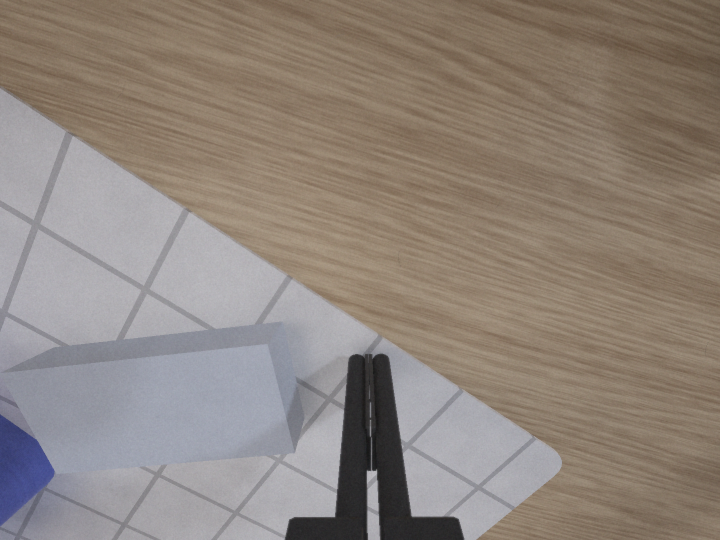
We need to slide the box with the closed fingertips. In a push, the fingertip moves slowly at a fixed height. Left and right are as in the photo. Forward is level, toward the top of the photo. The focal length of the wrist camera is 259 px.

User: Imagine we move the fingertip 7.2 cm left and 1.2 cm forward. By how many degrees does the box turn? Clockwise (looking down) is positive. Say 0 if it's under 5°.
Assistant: -11

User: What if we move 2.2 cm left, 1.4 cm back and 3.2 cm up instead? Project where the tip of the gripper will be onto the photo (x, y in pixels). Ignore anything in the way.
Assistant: (316, 450)

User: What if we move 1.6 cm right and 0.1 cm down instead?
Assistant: (400, 371)

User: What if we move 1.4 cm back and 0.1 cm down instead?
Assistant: (368, 393)
